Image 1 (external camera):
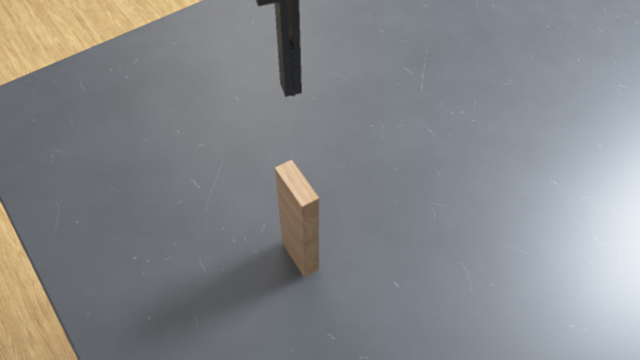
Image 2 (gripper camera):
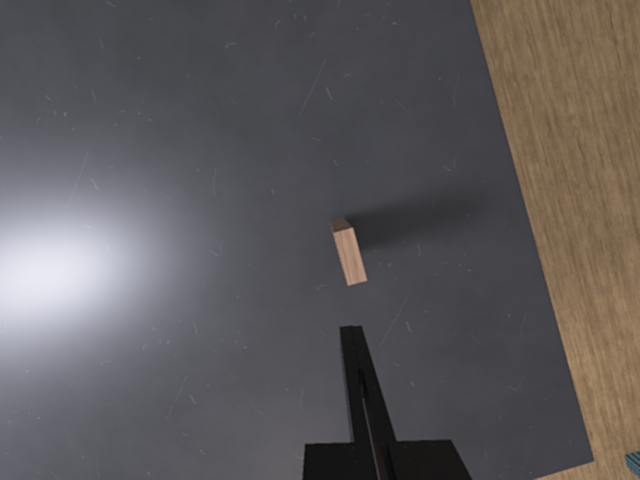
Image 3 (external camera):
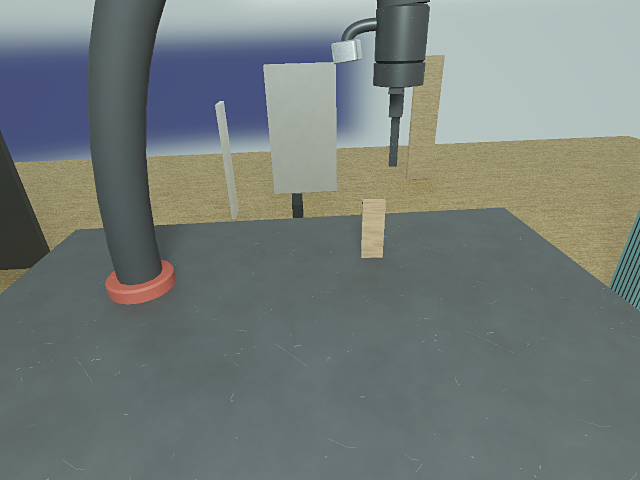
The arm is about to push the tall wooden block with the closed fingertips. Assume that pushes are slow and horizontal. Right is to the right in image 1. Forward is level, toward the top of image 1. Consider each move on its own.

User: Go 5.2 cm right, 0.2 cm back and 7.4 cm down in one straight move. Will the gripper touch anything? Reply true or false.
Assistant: false

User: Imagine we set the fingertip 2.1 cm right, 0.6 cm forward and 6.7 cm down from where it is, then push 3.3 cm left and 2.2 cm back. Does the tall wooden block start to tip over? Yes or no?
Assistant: Yes
